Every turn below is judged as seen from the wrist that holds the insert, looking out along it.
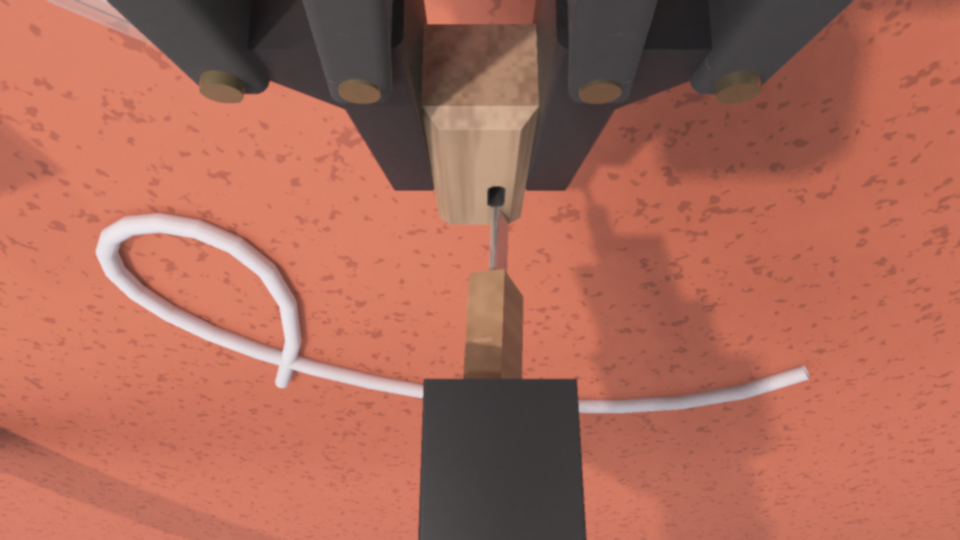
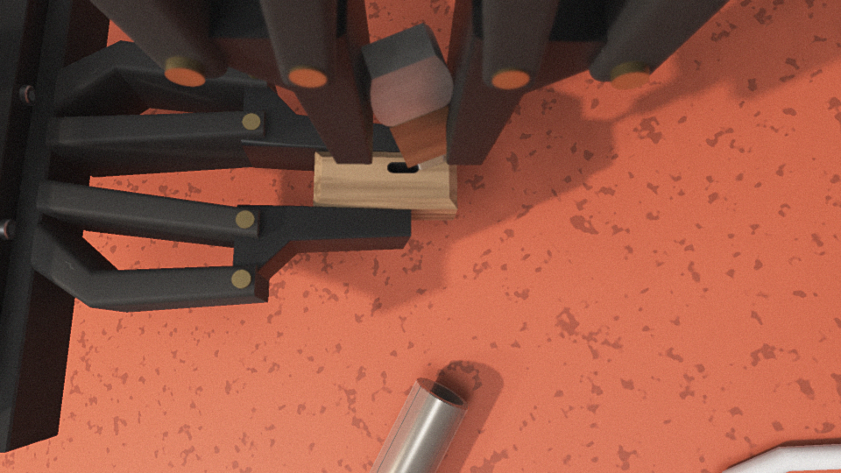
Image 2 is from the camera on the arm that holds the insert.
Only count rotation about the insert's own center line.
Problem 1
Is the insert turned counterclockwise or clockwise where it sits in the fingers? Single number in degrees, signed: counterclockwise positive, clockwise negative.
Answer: 20
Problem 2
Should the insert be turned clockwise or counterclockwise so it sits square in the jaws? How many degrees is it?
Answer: Clockwise, 20°
